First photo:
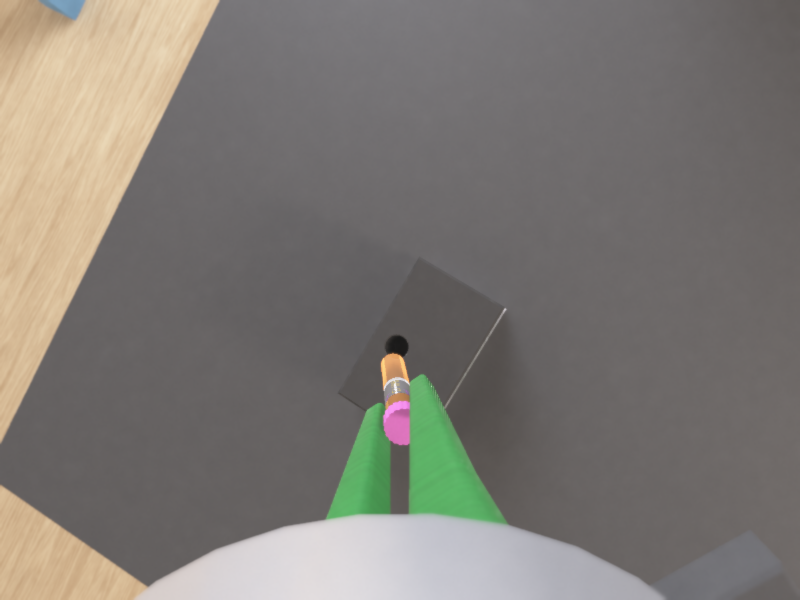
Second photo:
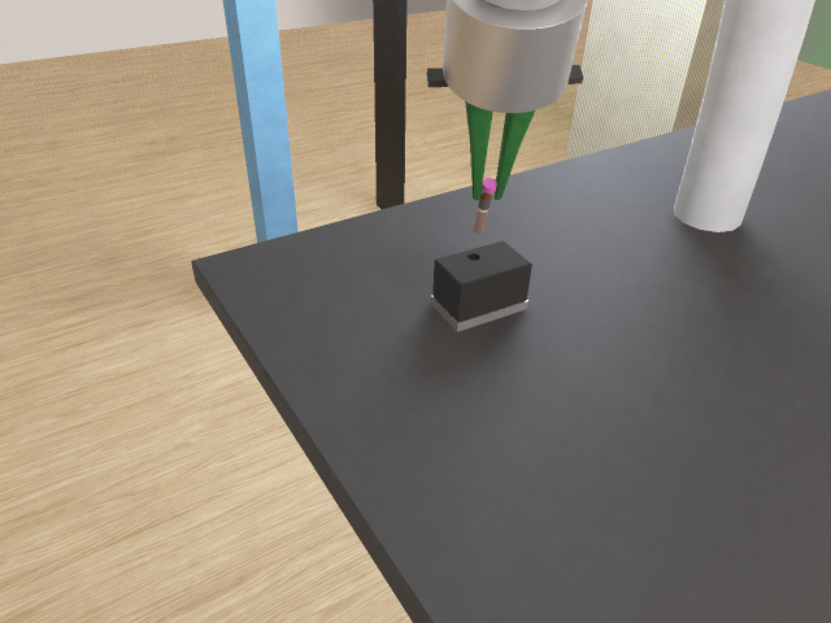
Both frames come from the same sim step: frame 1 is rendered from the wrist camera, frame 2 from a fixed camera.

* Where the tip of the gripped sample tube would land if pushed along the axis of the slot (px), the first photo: (404, 359)
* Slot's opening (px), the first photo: (396, 347)
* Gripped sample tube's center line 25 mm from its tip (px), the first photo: (396, 387)
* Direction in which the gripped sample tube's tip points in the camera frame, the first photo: [-0.07, -0.21, 0.97]
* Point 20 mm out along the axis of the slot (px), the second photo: (475, 237)
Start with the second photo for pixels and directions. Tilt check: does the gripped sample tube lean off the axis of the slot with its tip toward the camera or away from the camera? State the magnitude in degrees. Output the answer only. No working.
19° away
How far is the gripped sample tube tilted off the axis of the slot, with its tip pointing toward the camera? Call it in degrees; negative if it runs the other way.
-19
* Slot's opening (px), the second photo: (473, 256)
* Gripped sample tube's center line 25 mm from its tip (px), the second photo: (482, 210)
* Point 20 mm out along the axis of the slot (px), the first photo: (388, 349)
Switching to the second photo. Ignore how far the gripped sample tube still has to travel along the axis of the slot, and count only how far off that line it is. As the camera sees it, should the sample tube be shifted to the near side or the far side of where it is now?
the far side
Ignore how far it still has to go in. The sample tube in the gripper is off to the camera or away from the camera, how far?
To the camera, 6.7 mm.
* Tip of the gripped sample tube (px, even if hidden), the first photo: (392, 364)
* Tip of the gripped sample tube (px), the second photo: (477, 230)
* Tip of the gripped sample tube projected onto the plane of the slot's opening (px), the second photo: (474, 260)
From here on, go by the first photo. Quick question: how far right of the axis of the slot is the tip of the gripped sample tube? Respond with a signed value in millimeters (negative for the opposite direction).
3.9
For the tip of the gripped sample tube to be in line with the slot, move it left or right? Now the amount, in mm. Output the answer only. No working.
3.9 mm left
